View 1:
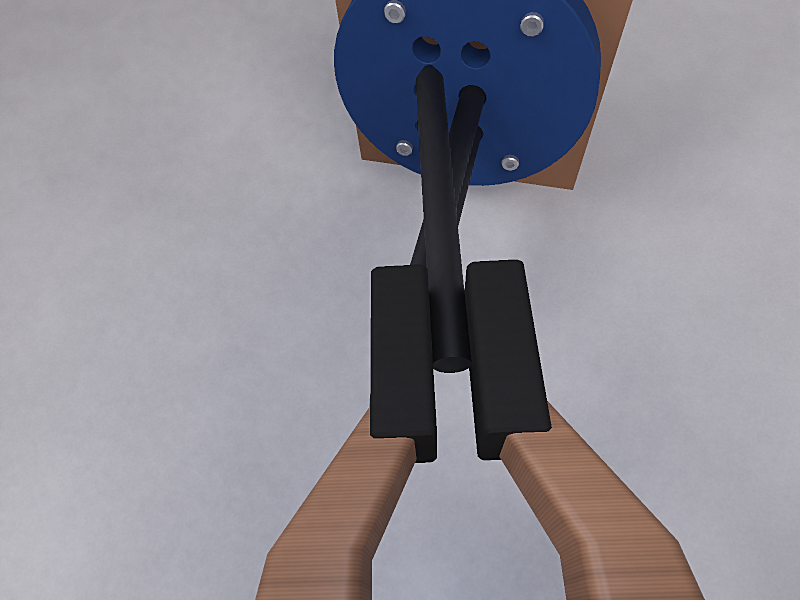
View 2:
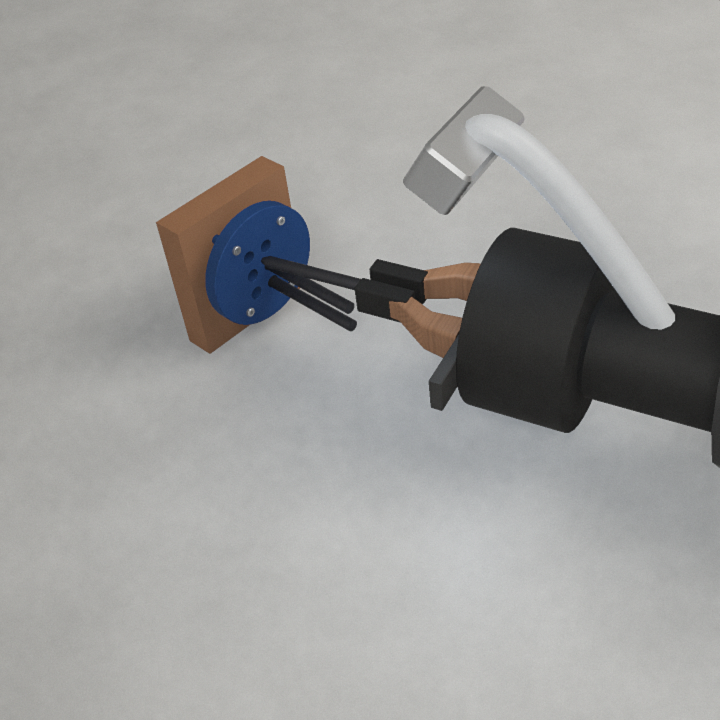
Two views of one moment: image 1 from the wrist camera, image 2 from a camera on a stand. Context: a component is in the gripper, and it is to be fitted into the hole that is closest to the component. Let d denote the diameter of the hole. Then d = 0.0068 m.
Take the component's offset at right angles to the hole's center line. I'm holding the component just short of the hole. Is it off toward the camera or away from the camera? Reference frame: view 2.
It's off away from the camera.
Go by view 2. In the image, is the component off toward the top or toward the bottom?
Top
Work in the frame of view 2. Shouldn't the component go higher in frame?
No
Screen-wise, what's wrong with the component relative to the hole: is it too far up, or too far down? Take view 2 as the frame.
It's too far up on the screen.
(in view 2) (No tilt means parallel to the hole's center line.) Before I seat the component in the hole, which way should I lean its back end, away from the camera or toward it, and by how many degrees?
Toward the camera, by 10 degrees.
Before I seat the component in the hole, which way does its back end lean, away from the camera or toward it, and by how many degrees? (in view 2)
Away from the camera, by 10 degrees.
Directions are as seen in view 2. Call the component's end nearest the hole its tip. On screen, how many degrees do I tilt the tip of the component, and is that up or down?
12°, up
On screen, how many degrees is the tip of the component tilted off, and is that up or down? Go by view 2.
12°, down
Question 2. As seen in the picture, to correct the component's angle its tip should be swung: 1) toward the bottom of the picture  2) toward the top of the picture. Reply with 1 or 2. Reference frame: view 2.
2
